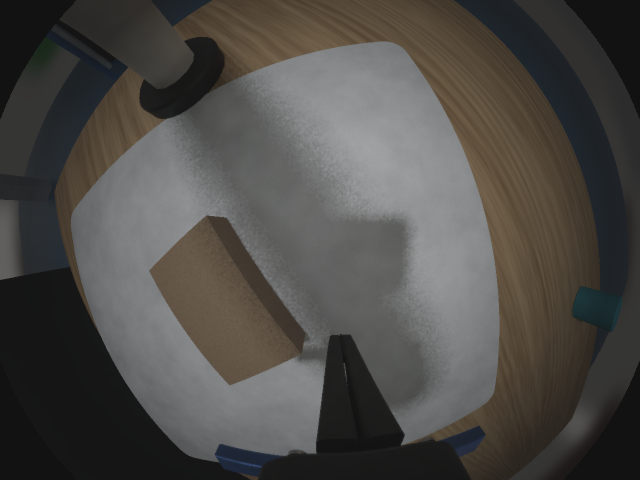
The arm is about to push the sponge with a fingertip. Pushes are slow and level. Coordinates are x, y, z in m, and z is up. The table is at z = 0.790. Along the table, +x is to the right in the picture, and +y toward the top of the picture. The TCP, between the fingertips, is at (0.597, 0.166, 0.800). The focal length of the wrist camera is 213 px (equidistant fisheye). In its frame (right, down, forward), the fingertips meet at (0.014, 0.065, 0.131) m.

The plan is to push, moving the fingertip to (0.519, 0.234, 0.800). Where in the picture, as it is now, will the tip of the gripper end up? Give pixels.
(221, 235)

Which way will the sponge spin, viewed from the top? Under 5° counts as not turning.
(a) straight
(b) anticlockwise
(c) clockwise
b

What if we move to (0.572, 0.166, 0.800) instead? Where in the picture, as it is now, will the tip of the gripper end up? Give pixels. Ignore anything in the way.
(303, 337)
